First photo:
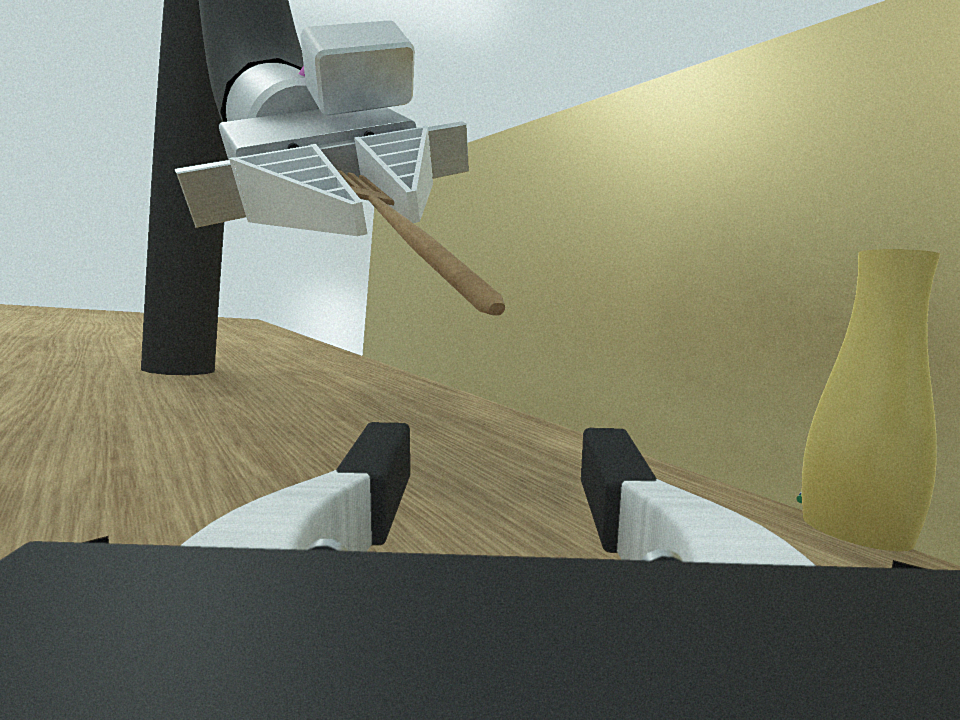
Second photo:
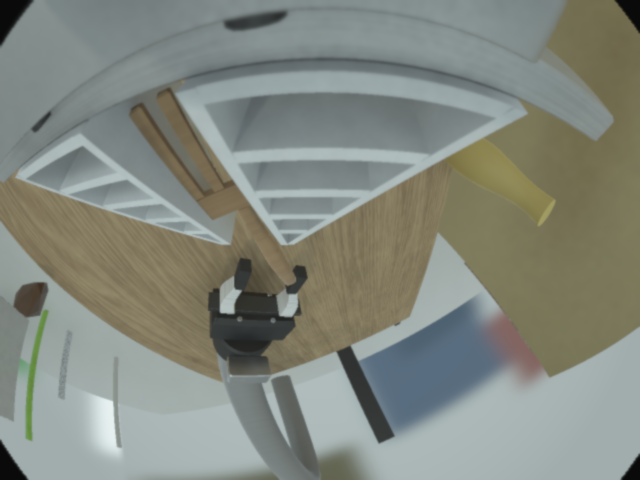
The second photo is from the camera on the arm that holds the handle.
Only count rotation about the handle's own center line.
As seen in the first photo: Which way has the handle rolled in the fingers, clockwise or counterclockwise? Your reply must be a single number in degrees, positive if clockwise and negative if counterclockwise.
23
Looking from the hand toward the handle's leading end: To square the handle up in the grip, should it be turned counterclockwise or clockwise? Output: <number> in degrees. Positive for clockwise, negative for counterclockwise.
23
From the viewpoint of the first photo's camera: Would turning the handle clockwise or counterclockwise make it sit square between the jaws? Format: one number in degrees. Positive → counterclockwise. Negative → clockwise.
23
